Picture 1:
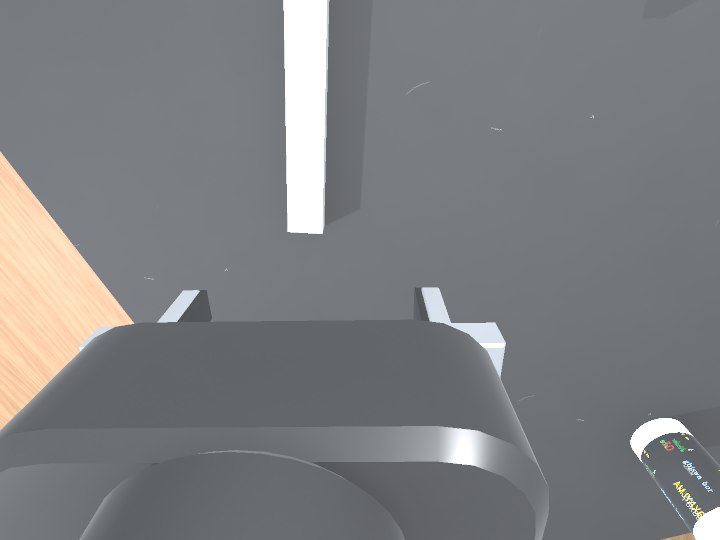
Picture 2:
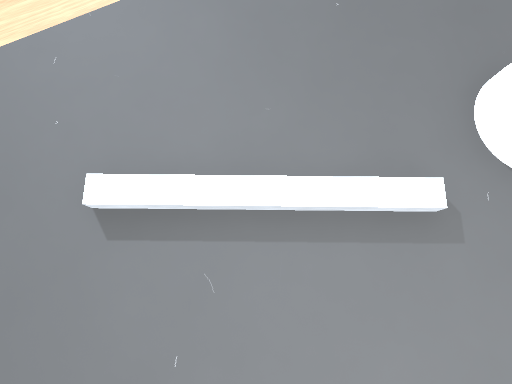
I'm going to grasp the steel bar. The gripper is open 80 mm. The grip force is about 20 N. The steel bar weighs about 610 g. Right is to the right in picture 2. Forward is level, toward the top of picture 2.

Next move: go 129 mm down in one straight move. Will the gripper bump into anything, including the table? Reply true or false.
true
